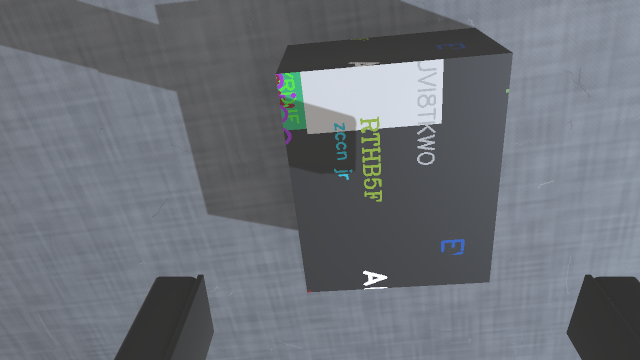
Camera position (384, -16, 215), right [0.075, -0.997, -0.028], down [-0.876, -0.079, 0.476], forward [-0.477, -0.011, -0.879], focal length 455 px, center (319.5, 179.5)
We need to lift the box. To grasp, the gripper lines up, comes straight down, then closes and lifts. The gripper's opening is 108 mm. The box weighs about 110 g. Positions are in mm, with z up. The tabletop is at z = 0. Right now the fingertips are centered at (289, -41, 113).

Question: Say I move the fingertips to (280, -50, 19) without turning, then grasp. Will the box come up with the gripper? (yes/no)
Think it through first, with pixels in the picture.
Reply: Open fingertips: (273, 182) and (495, 180)
Their height above the table: 19 mm
Way in: clear.
The fingers overlap it by 30 mm from their tips.
Width at the pads: 86 mm
Once gripped, the pads press on it head-on.
Weight: about 110 g
Center of mass: (388, 164), 12 mm horizontally from the middle of where it's gripped
The pads can hold that.
Answer: yes
